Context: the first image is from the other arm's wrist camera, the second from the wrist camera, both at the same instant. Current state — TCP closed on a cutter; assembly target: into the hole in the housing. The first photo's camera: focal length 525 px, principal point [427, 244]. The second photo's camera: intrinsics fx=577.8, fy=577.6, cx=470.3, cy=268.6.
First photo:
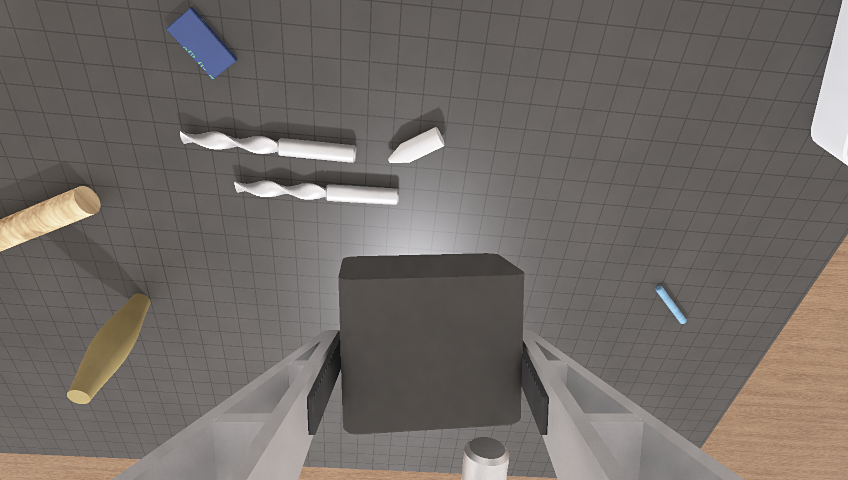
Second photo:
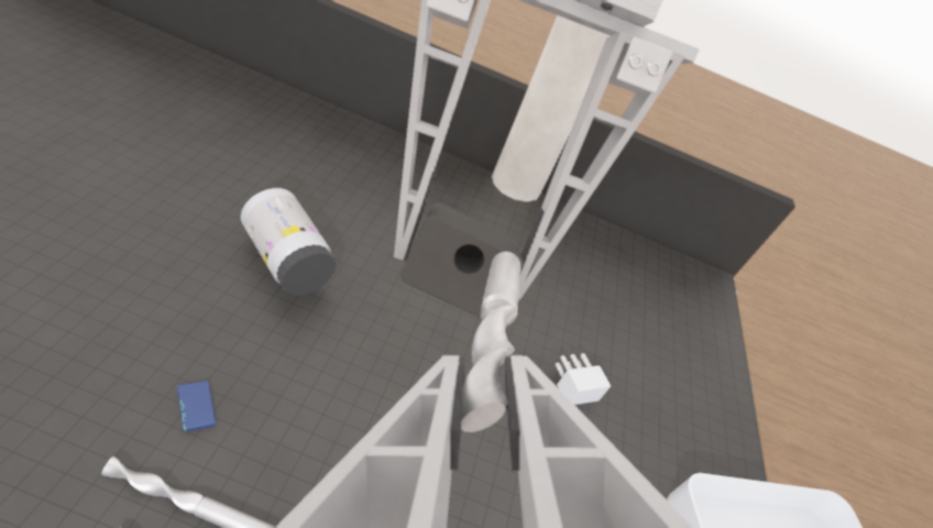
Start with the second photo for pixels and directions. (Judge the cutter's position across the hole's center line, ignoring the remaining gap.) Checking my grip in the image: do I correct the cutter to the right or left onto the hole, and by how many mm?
Left, 15.8 mm
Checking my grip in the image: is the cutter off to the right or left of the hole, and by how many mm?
Right, 15.8 mm
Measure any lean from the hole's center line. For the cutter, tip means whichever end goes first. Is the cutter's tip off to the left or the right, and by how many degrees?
The right, 6°
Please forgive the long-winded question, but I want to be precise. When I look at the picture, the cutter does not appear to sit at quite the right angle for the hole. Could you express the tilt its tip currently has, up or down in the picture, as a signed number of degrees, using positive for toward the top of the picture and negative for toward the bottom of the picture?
+3°
